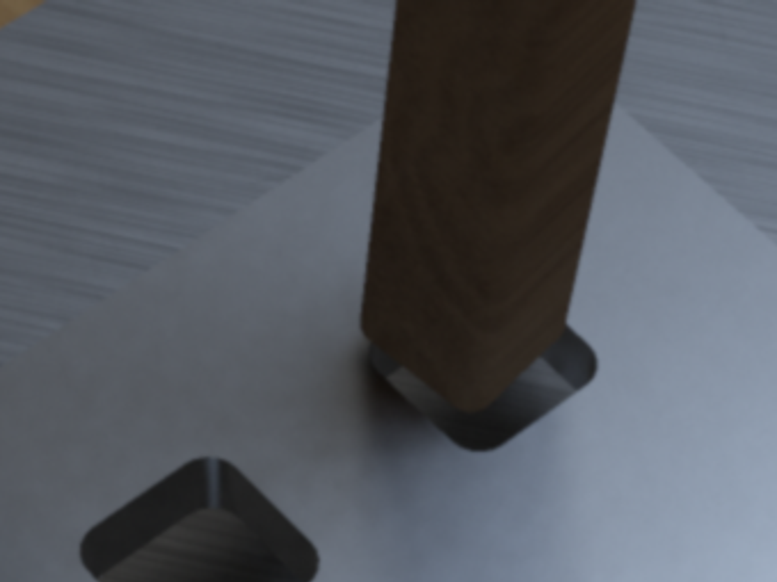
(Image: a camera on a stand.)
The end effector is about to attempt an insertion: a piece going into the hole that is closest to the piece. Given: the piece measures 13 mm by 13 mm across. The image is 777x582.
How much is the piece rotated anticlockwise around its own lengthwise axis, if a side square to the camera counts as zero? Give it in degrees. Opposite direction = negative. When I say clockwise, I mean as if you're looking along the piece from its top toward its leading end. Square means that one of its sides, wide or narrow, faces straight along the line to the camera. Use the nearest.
-32

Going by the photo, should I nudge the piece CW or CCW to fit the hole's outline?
Nudge it 8° CW.

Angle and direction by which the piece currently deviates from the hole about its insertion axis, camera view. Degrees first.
8° counterclockwise

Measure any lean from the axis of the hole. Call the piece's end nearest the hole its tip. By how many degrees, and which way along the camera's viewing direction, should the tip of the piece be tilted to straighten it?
3° toward the camera

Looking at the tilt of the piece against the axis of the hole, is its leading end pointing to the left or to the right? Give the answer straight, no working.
left

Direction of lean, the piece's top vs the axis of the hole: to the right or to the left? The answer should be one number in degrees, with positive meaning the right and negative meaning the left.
+4

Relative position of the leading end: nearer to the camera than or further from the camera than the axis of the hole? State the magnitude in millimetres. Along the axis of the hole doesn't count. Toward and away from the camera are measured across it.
further, 1.8 mm

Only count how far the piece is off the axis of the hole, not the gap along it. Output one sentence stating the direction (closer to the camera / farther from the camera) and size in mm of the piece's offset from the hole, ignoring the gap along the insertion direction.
The piece is 1.8 mm farther from the camera.

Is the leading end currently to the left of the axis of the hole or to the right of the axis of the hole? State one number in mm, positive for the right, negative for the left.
-1.8

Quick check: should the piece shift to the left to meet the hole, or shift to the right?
It should shift to the right.

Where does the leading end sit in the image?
(463, 323)

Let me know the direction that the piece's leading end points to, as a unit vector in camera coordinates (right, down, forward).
[-0.12, 0.45, 0.89]

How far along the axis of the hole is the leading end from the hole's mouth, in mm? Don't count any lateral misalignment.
2.0 mm

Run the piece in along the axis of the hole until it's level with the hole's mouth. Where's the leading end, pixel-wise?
(462, 337)
